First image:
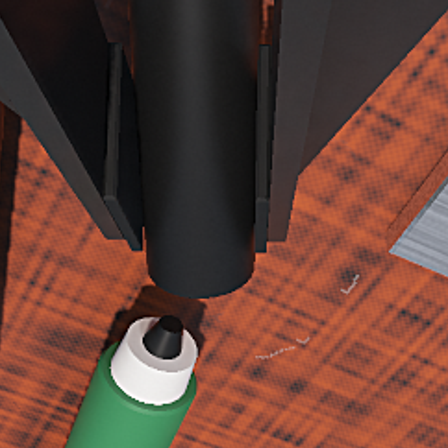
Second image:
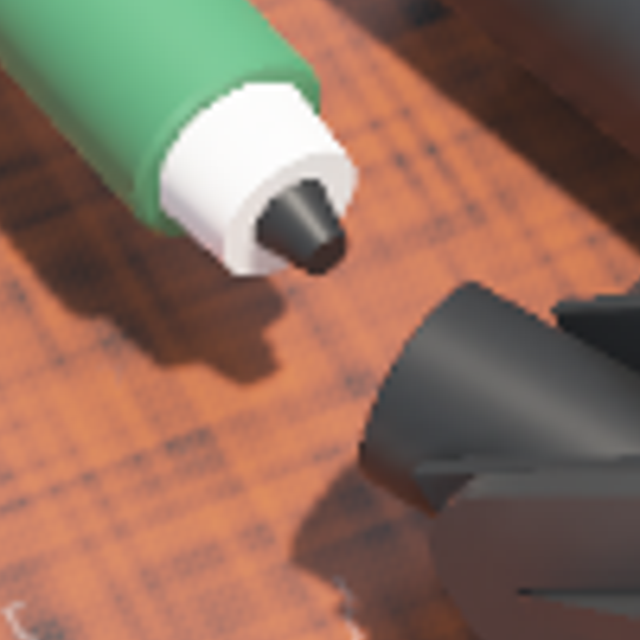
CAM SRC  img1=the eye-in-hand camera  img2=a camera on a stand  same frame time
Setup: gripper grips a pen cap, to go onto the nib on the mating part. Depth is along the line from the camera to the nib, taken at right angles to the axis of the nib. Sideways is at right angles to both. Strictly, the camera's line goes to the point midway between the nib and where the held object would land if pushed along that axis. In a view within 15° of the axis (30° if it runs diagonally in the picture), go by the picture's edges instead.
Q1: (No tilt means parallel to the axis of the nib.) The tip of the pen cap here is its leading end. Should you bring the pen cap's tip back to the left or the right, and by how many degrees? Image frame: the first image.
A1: The left, 20°
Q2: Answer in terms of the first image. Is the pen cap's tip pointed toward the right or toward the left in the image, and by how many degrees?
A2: Toward the right, 20°
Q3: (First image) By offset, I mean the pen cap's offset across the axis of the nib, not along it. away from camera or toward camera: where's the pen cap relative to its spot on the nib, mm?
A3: away from camera, 1.2 mm
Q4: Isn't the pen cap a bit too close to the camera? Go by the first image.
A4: No
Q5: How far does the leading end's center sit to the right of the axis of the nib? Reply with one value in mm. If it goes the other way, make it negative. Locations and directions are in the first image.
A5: 0.6
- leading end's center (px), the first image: (201,266)
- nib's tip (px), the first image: (171,324)
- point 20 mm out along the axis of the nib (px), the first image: (209,238)
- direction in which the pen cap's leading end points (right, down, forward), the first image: [-0.01, 0.74, 0.67]
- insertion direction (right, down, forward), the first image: [-0.35, 0.66, 0.67]
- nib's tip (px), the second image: (328,256)
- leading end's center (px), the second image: (419,379)
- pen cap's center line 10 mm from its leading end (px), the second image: (529,443)
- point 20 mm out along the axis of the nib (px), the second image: (482,424)
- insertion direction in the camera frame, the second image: [-0.53, -0.60, 0.60]
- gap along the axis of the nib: 13.2 mm
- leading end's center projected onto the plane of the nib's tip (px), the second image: (319,269)
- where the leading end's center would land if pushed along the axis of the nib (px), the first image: (176,321)
